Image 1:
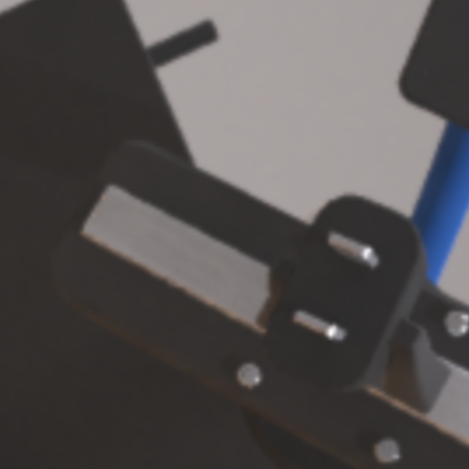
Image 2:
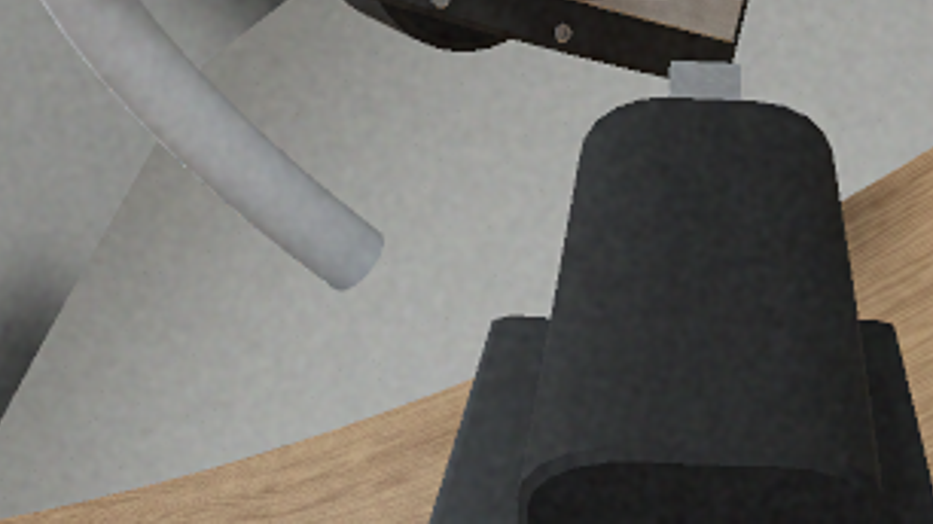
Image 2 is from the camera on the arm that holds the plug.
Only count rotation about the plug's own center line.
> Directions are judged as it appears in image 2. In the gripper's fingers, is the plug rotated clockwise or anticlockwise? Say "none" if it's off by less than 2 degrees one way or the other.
Clockwise
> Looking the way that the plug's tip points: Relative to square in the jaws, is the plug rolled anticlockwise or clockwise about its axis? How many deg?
Clockwise, 3 degrees
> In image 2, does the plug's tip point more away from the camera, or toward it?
Away
